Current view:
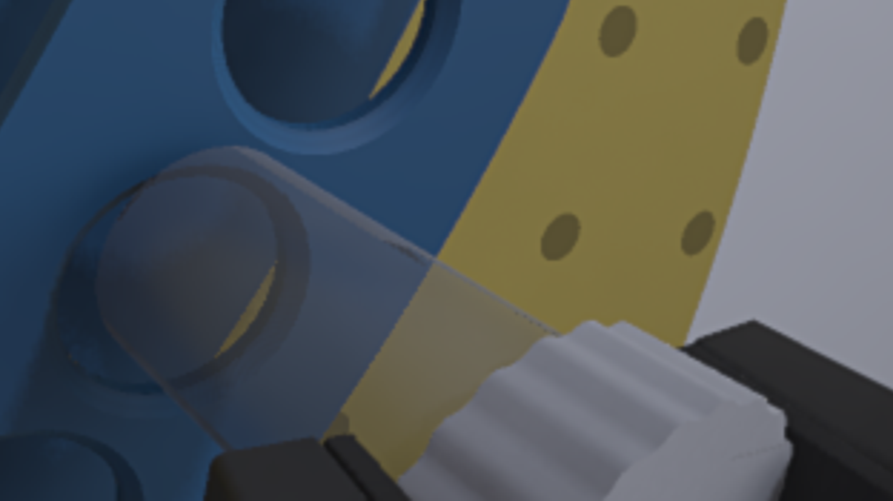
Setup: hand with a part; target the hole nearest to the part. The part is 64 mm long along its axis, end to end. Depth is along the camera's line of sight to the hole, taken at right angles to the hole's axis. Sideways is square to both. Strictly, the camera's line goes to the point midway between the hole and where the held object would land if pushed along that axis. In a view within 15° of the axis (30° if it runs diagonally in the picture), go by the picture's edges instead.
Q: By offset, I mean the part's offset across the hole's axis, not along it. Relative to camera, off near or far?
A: Near

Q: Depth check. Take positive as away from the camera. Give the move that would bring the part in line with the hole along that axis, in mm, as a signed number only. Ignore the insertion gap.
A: +4.8

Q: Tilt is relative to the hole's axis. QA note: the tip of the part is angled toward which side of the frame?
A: Left

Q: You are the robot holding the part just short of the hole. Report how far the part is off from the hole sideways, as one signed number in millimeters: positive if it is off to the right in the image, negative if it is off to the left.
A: +4.2 mm

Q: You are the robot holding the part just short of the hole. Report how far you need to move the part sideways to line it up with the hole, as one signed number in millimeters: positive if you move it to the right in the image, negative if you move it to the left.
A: -4.2 mm

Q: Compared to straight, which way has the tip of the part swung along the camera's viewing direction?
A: Toward the camera
